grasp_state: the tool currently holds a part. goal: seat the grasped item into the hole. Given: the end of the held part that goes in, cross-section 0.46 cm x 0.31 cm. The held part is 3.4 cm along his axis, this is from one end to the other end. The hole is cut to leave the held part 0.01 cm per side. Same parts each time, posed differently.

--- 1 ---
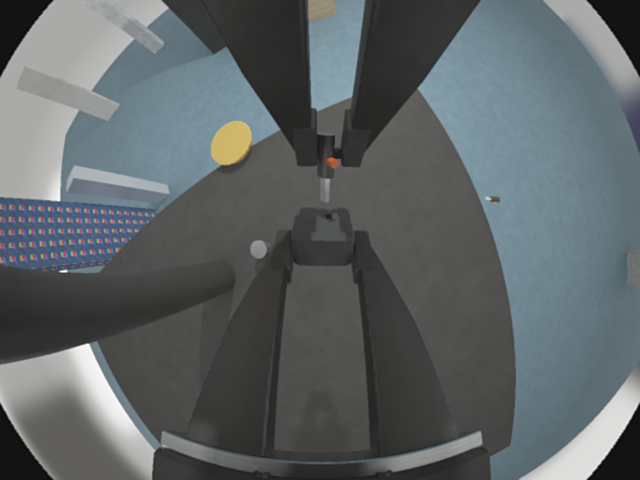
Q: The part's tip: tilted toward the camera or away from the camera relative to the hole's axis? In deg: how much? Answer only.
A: 0°
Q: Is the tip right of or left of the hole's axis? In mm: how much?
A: 2.1 mm left
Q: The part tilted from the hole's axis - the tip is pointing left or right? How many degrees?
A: 0°
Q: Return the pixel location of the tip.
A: [324, 200]

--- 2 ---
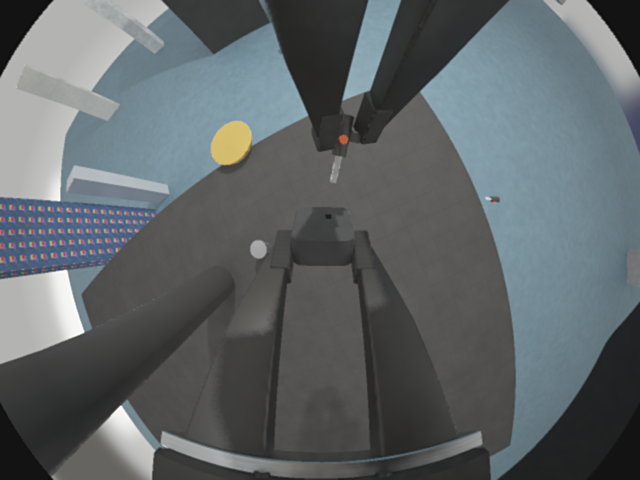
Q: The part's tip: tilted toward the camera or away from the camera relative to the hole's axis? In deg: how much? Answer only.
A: 11° toward
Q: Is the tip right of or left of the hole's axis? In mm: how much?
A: 1.7 mm right
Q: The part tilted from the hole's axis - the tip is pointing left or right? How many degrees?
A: 10° left
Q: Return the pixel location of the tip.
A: [332, 182]

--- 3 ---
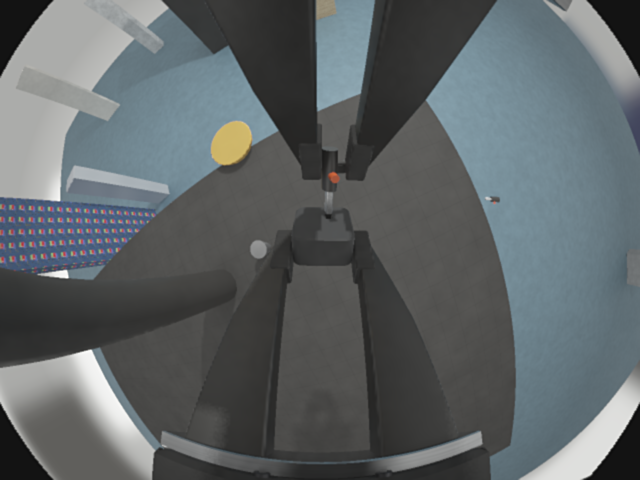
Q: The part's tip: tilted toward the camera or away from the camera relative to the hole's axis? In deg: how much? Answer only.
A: 1° away
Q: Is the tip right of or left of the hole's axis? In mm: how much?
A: 0.1 mm left
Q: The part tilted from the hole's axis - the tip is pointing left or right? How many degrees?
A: 0°
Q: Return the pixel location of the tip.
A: [328, 212]

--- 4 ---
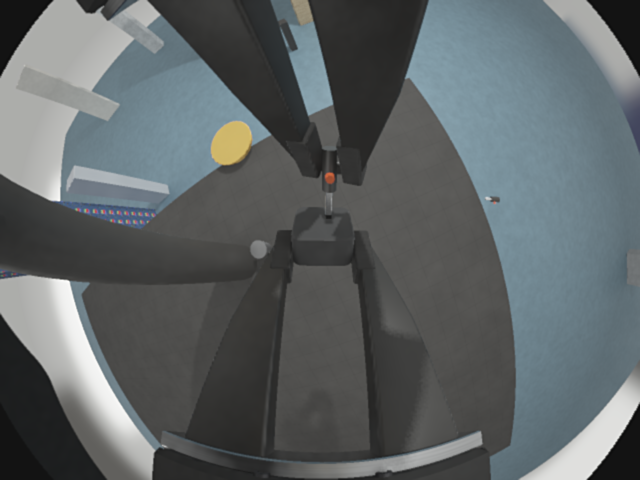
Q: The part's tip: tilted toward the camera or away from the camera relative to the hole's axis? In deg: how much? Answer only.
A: 1° away
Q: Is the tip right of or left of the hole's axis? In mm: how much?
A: 0.0 mm
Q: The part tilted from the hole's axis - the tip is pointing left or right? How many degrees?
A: 0°
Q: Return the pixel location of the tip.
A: [328, 212]

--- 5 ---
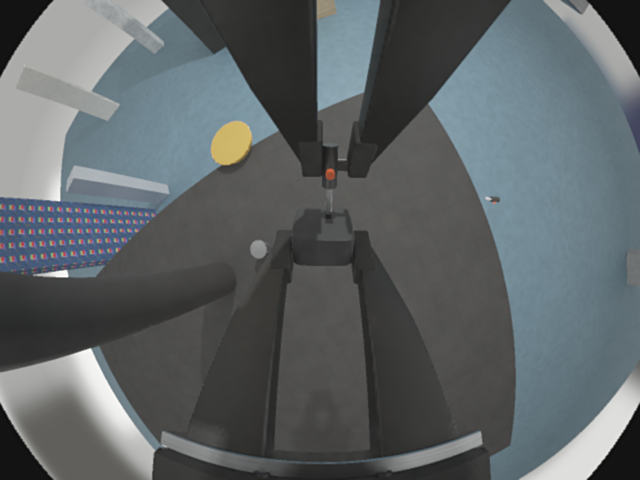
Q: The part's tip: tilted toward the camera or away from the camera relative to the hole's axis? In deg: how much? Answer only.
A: 0°
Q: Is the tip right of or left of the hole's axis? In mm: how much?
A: 0.0 mm
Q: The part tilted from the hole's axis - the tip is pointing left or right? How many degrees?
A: 0°
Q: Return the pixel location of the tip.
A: [328, 210]

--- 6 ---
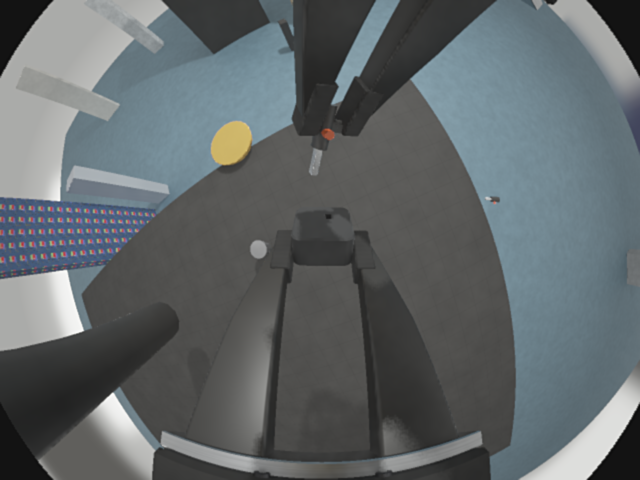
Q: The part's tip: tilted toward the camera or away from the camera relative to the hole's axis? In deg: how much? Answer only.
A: 4° away
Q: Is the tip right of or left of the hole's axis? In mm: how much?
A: 8.0 mm left
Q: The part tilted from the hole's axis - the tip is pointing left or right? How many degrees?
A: 11° left
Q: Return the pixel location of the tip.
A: [313, 173]

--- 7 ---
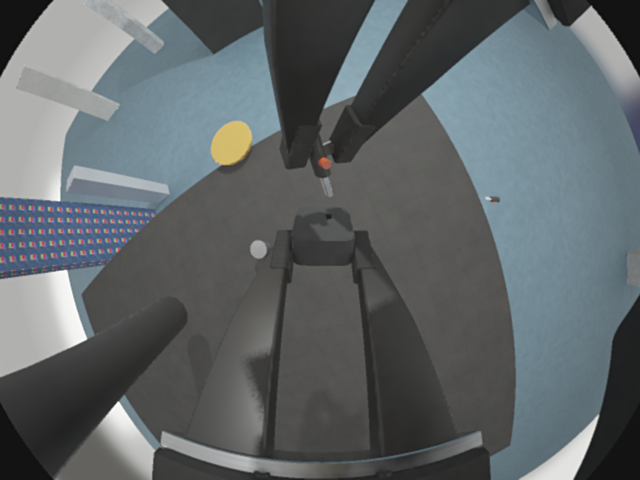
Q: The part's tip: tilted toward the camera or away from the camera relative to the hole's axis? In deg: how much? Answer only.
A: 15° away
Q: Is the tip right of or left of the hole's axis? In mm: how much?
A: 0.1 mm right
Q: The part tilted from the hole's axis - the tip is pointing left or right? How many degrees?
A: 15° right
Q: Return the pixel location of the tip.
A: [329, 194]

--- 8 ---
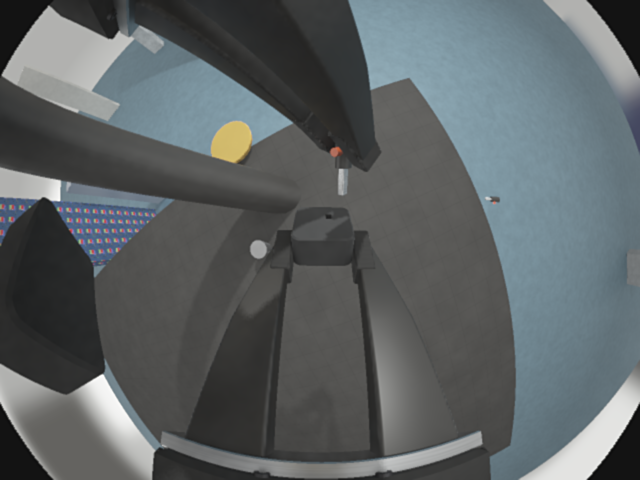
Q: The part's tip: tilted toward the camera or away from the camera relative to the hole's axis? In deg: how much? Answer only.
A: 5° toward
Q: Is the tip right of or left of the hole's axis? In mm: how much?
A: 6.7 mm right
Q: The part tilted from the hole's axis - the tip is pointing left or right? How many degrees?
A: 0°
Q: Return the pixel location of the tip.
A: [342, 193]
